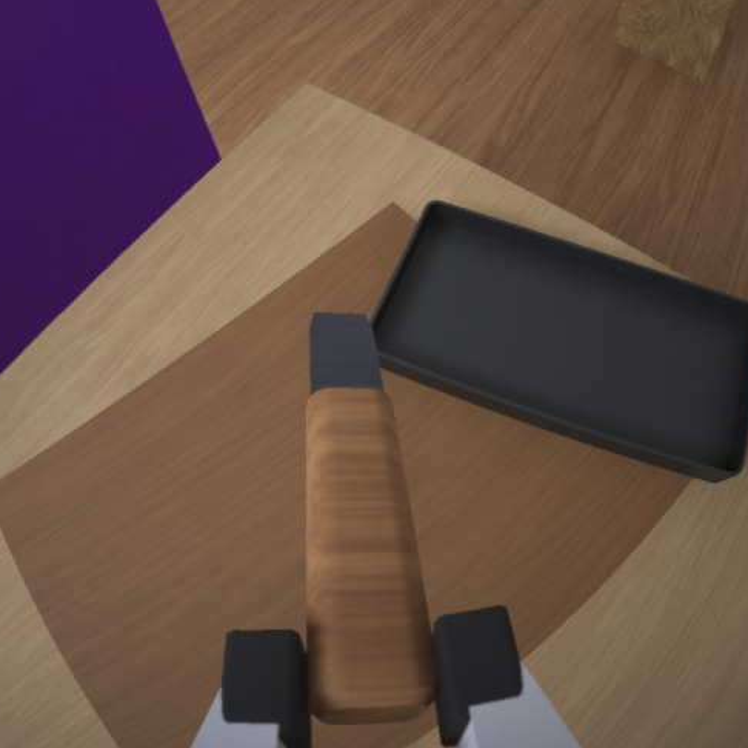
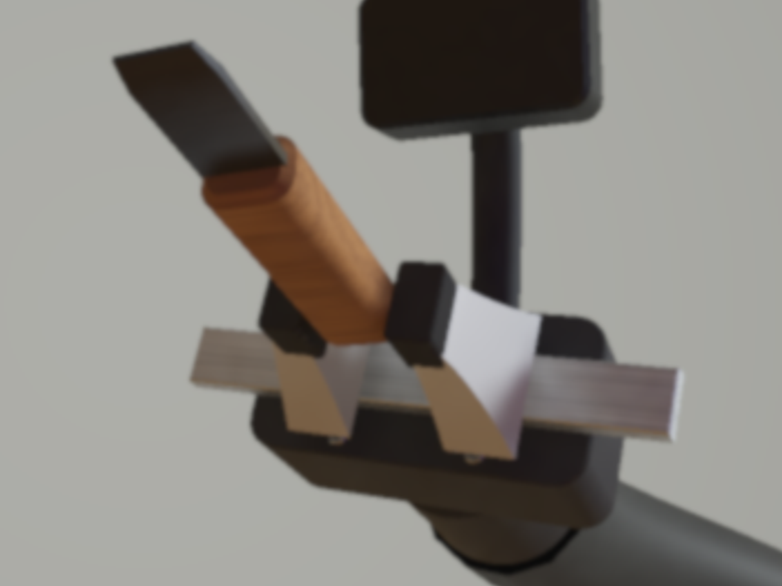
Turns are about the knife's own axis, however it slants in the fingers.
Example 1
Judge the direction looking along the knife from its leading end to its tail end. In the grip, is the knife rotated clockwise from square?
No
